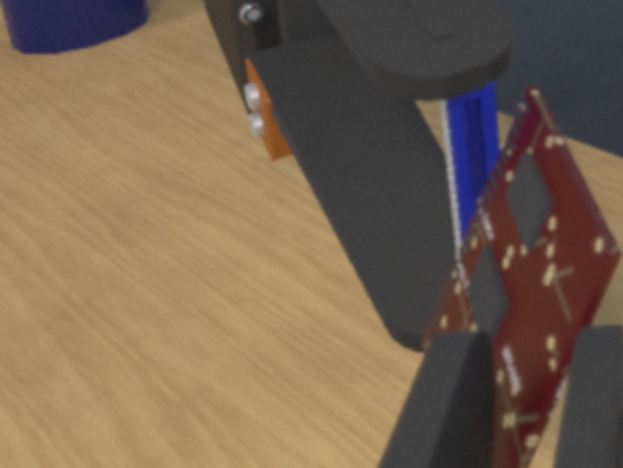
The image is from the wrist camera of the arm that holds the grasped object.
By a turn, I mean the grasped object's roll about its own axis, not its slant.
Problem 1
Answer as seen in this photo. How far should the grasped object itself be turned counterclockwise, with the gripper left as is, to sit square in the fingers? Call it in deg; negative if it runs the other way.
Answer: +26.5
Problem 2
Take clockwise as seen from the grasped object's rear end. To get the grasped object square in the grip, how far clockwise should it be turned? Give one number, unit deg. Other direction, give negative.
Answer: -26.5
